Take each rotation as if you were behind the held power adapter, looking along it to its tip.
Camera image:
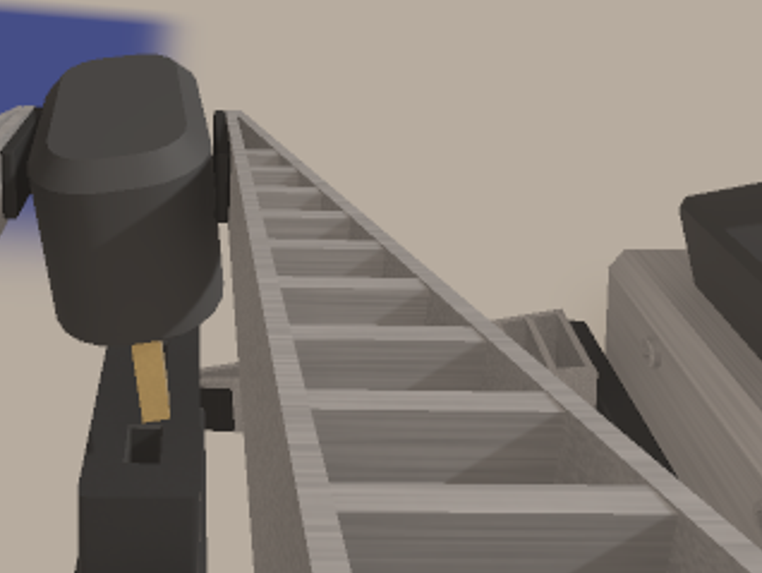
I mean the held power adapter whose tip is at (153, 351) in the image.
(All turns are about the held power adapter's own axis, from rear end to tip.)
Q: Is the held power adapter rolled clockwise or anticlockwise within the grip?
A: Anticlockwise
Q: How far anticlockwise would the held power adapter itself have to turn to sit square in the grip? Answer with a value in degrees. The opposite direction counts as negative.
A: -5.7
